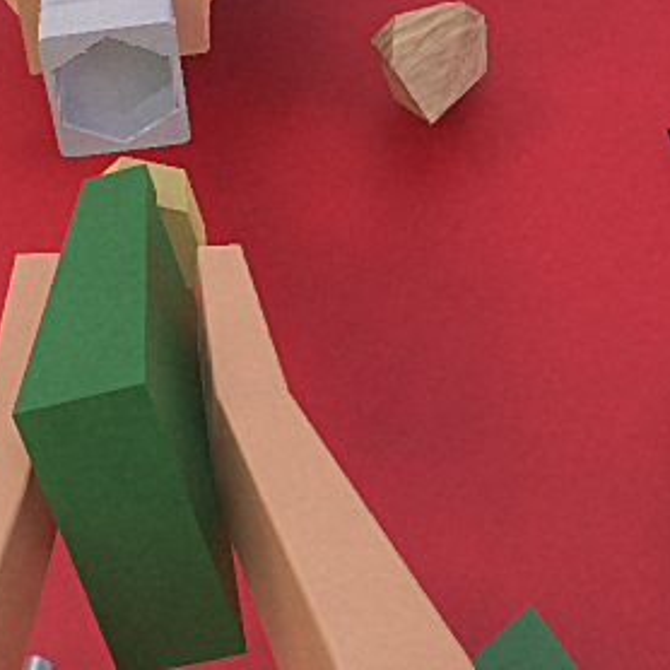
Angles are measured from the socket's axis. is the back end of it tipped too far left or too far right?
left

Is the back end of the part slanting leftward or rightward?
It slants leftward.

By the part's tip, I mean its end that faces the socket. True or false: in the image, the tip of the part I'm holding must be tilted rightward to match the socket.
False

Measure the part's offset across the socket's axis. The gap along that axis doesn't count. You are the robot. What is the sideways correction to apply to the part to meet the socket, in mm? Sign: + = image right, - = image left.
-2.5 mm

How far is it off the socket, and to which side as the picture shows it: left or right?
2.5 mm to the right

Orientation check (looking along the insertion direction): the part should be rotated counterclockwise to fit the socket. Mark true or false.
False

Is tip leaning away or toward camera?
away

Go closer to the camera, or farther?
Closer.

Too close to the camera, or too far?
Too far.
